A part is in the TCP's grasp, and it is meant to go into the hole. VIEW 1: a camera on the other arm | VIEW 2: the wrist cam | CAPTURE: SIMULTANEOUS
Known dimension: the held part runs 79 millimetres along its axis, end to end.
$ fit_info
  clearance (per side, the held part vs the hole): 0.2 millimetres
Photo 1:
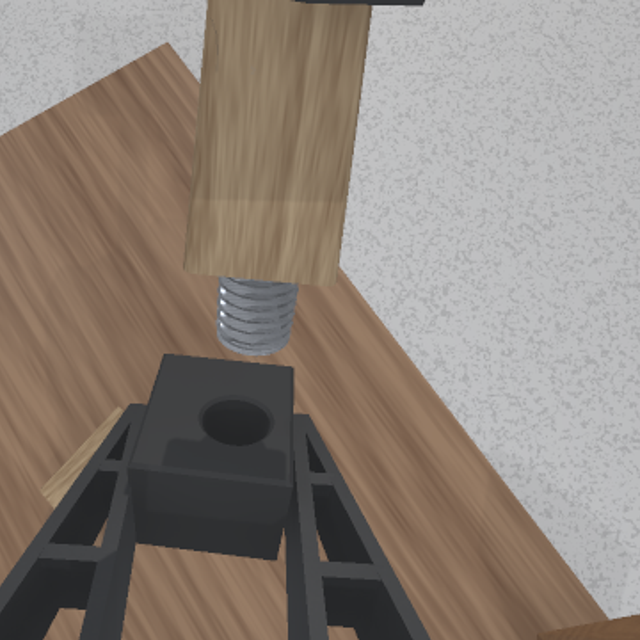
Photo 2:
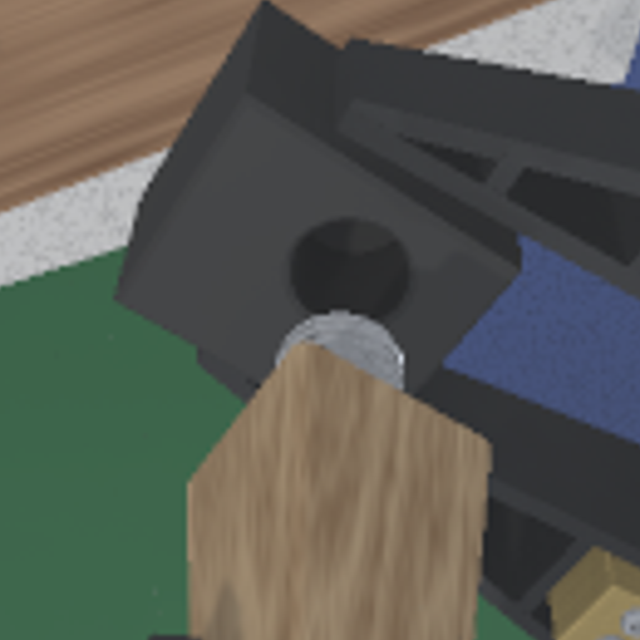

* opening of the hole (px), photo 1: (236, 419)
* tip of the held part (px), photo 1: (252, 335)
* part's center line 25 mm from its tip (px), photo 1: (265, 217)
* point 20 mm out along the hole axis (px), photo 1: (243, 349)
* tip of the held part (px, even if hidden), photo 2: (340, 364)
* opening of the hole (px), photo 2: (349, 278)
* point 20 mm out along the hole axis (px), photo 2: (343, 365)
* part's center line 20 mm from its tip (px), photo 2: (336, 469)
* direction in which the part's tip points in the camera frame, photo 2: [0.02, -0.75, 0.66]
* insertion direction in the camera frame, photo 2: [0.05, -0.74, 0.67]
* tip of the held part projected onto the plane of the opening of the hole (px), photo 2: (347, 264)
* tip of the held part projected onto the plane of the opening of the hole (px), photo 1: (243, 416)

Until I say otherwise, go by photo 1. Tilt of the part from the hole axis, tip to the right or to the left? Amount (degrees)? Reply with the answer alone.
0°

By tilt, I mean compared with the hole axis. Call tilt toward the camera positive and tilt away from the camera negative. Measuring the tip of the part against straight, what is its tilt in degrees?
-2°

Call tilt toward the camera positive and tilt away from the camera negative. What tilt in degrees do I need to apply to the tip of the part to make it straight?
+2°

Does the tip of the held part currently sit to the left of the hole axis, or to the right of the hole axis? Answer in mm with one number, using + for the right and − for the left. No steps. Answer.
1.6

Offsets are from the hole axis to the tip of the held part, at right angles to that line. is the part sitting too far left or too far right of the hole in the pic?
too far right

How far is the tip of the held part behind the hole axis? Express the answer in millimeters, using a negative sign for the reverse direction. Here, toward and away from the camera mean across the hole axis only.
1.4

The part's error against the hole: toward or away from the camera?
Away
